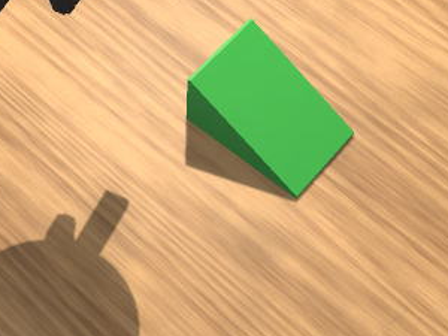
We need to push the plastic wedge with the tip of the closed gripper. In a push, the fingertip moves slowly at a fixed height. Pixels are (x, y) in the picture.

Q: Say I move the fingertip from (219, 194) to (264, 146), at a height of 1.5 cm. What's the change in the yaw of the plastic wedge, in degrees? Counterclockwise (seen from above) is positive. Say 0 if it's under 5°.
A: 15
